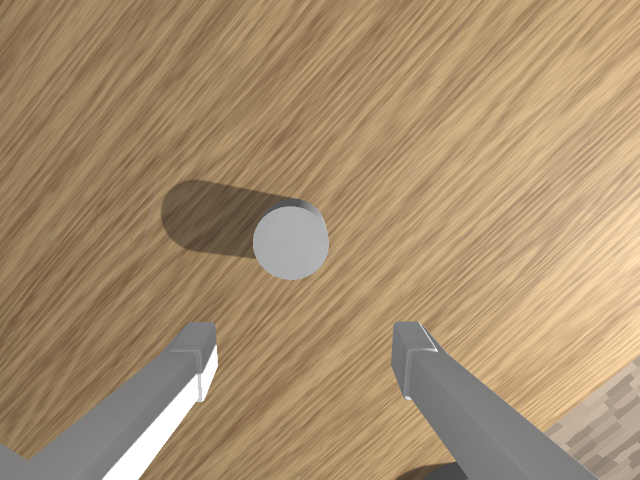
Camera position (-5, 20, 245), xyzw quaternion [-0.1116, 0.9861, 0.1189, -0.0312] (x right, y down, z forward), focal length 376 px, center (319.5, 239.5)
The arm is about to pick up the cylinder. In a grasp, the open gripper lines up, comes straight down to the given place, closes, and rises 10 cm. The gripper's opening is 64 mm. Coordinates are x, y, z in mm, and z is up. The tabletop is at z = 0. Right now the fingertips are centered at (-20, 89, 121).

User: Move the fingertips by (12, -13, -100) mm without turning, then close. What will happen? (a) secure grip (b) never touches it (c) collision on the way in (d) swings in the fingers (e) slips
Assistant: a
